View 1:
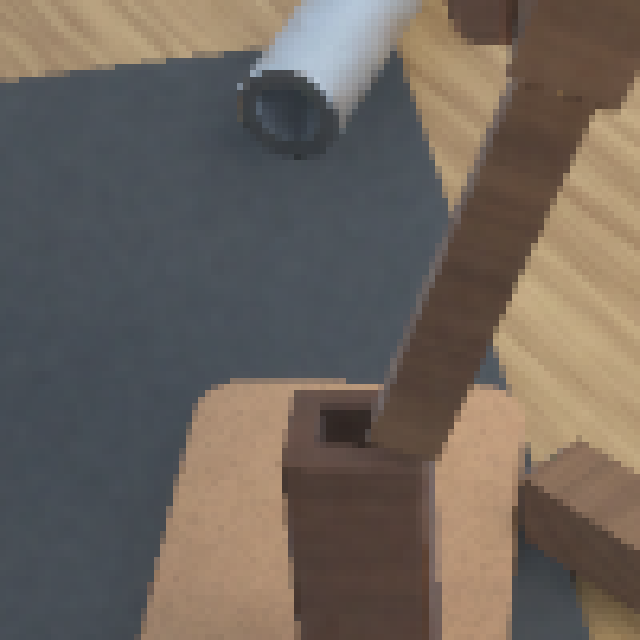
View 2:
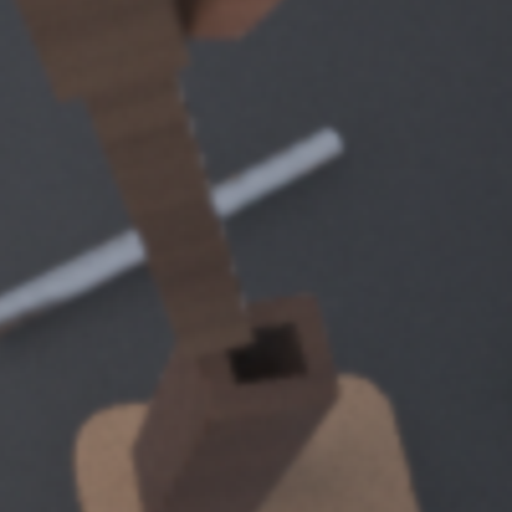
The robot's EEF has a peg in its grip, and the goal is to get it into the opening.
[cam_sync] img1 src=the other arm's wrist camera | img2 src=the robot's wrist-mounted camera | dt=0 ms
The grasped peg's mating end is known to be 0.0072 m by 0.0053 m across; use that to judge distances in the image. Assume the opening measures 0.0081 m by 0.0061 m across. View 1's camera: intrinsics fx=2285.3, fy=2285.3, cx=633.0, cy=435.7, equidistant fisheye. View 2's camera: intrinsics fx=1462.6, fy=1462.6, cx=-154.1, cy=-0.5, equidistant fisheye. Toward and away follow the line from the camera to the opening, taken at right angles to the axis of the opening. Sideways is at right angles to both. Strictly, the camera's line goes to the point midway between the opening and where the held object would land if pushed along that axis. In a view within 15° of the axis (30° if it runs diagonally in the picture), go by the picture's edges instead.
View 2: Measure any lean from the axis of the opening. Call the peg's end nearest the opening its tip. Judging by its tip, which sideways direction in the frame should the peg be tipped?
Left
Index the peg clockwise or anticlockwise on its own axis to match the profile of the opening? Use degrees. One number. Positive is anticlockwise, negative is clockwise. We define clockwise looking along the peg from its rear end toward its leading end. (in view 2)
+1
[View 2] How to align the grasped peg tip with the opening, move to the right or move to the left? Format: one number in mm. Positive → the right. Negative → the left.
+5.9
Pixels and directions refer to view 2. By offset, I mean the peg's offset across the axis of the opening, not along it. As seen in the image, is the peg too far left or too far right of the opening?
Too far left
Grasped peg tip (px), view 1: [405, 433]
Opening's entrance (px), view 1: [356, 426]
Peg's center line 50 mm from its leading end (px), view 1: [570, 50]
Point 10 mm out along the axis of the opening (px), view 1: [351, 348]
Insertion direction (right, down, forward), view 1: [-0.02, 0.77, 0.64]
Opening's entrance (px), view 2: [265, 353]
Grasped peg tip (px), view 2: [214, 328]
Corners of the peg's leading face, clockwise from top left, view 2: [175, 315], [243, 297], [253, 341], [184, 360]
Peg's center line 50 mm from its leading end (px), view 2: [110, 26]
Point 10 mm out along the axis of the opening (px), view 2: [288, 311]
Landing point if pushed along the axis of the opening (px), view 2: [211, 335]
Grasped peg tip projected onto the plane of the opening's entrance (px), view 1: [406, 446]
